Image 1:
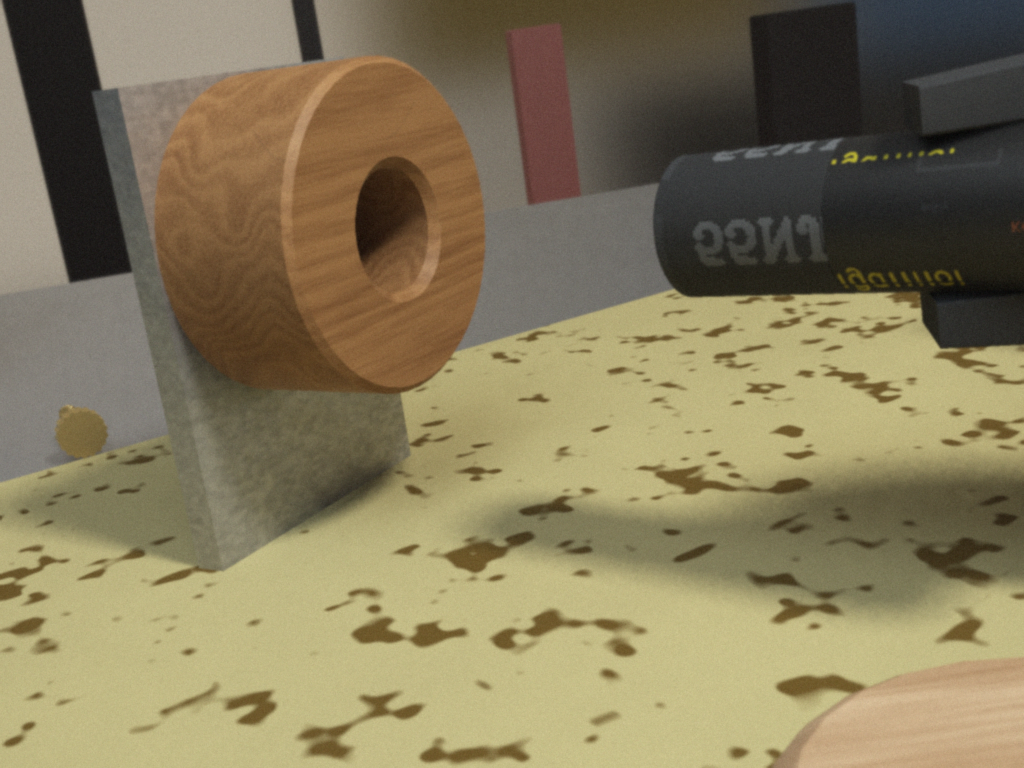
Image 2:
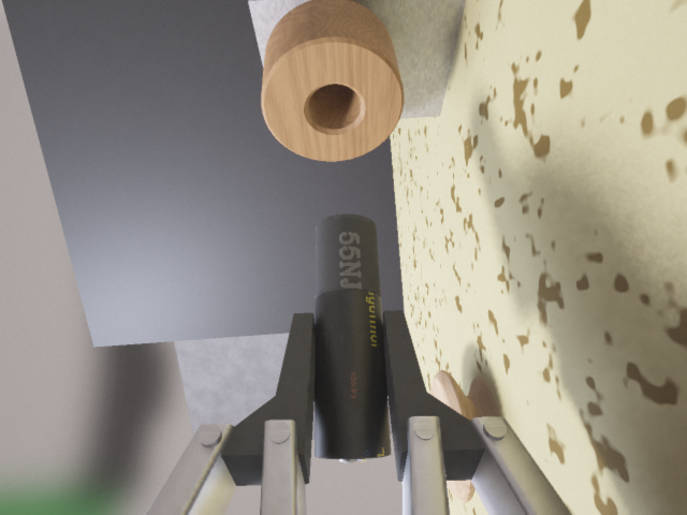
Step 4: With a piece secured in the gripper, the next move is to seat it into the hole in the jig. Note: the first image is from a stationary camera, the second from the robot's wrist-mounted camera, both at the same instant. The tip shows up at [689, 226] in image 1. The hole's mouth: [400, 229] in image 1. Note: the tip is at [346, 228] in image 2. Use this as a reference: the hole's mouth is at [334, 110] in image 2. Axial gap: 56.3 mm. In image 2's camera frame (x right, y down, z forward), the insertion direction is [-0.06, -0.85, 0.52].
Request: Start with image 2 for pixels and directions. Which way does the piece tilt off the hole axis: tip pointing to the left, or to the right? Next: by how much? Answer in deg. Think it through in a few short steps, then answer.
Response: Tip at [346, 228]
50 mm back along its center line: [350, 379]
If it were straight, that would be at [357, 374]
The difference has a component of 7.9 px to the left
At about 3.5 px/mm, that's 7.9 / 3.5 = 2.3 mm
Its tail end leans asin(2.3 / 50) = 3° that way, so its tip points to the right
Answer: 3 degrees right
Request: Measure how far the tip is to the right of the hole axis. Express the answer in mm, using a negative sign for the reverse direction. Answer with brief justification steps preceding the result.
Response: Tip at [346, 228], hole at [334, 110]
Gap along the axis ≈ 56.3 mm
Pushed straight in, it lands at [337, 120]
Its miss has a component of 1.7 px to the right
Scale that way ≈ 2.39 px/mm
Offset = 1.7 / 2.39 = 0.7 mm
Answer: 0.7
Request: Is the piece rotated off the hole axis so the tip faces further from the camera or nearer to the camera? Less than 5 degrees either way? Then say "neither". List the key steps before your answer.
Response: Tip at [346, 228]
50 mm back along its center line: [350, 379]
If it were straight, that would be at [357, 374]
The difference has a component of 5.6 px further from the camera
At about 0.85 px/mm, that's 5.6 / 0.85 = 6.6 mm
Its tail end leans asin(6.6 / 50) = 8° that way, so its tip points nearer to the camera
Answer: Nearer
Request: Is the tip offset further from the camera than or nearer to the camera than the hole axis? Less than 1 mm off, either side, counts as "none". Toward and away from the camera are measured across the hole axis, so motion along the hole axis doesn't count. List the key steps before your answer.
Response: Image 2: tip at [346, 228], hole at [334, 110]
Image 1: tip at [689, 226], hole at [400, 229]
Let g be the gap along the axis, d the offset away from image 2's camera, and s the offset to the right in image 2
s ≈ 0.7 mm
In image 2 it looks 38.1 mm out along the axis: 0.61 g + 0.79 d = 38.1
In image 1 it looks 42.7 mm out along the axis: 0.81 g - 0.58 d + 0.11 s = 42.7
Solving: g = 56.1 mm, d = 4.9 mm
Answer: Further
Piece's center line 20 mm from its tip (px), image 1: [814, 218]
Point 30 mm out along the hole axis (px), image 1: [549, 222]
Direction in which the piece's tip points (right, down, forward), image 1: [-0.78, -0.02, 0.63]
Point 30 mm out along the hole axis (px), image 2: [338, 163]
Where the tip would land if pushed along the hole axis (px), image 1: [384, 240]
